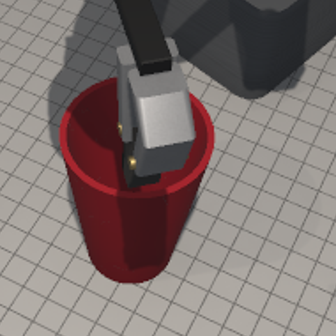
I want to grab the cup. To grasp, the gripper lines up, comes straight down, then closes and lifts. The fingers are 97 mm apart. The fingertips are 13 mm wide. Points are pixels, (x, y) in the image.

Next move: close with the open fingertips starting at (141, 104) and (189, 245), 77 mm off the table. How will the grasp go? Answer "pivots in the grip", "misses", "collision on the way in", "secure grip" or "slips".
secure grip
